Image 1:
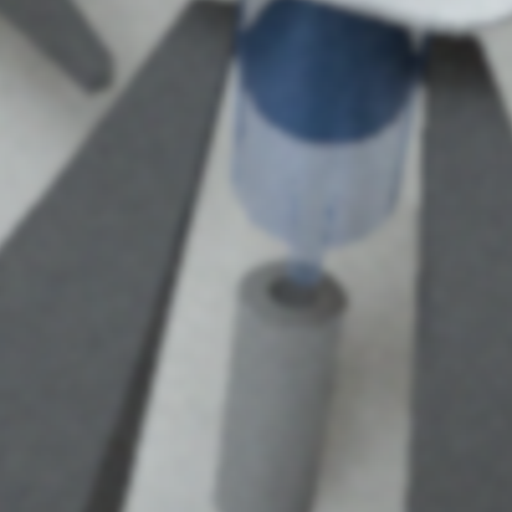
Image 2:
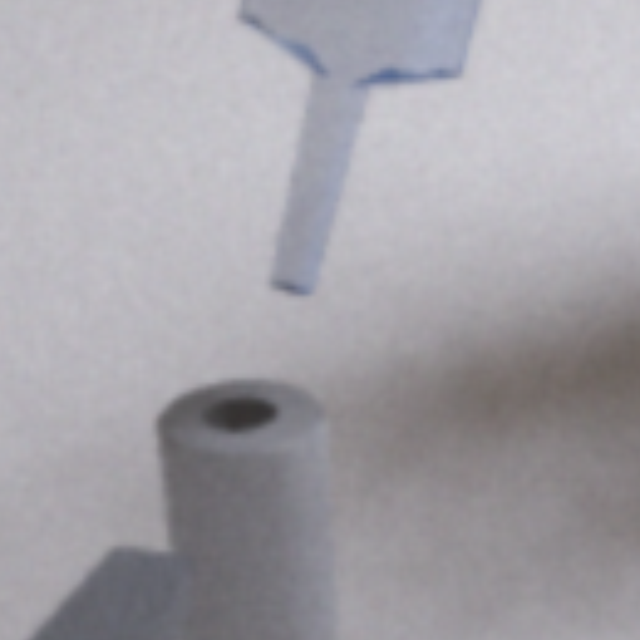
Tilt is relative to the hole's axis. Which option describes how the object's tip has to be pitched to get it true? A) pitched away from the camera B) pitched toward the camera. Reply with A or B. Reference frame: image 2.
A
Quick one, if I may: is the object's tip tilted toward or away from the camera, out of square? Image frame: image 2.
Toward
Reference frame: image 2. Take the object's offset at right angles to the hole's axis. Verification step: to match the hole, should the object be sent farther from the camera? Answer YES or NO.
NO
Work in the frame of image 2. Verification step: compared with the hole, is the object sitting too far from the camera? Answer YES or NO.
YES
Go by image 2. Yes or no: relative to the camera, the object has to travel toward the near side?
Yes
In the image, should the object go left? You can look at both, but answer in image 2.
Yes
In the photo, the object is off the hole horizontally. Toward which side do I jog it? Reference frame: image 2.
The left side
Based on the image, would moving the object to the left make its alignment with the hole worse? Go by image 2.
No
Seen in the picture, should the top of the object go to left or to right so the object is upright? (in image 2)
left
